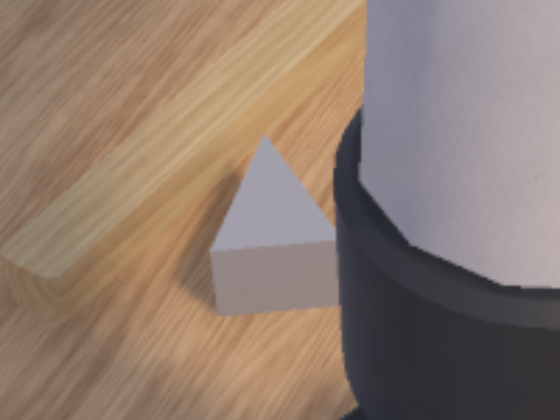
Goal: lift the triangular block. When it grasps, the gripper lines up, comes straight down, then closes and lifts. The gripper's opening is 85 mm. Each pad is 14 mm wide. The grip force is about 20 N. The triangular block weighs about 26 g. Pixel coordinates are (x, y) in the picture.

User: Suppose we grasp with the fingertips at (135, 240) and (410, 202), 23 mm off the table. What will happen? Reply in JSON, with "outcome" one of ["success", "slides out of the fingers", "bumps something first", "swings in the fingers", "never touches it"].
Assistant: {"outcome": "success"}
